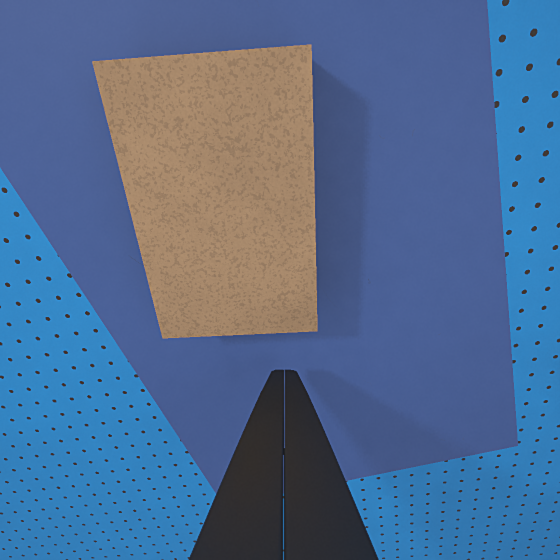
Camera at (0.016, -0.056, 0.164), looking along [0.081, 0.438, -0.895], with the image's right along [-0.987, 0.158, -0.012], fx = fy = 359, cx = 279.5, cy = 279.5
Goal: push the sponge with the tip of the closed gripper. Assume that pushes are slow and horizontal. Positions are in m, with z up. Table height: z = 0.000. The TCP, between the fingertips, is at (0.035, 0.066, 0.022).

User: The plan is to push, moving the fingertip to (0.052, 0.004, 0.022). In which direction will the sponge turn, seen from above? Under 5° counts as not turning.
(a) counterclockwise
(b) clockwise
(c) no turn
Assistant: b

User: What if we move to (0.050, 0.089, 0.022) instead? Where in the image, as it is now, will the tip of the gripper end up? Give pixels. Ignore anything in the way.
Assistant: (263, 407)

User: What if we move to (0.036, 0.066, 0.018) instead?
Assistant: (281, 367)

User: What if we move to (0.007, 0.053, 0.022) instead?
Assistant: (337, 345)

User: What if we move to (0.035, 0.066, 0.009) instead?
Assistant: (283, 356)
